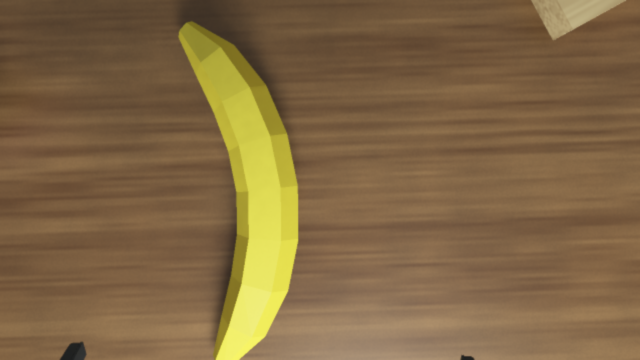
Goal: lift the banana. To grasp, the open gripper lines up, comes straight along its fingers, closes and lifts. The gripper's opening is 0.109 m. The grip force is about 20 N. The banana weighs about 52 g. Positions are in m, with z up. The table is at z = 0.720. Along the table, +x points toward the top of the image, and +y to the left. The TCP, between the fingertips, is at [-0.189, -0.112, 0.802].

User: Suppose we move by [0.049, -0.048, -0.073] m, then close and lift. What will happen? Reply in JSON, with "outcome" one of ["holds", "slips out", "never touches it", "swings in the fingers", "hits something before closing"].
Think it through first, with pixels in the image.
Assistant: Open fingertips: [272, 178] and [520, 188]
Their height above the table: 0.009 m
Way in: a finger hits the banana at [268, 204].
Answer: {"outcome": "hits something before closing"}

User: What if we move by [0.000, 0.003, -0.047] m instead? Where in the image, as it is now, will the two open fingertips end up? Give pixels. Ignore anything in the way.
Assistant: [134, 305] and [416, 315]
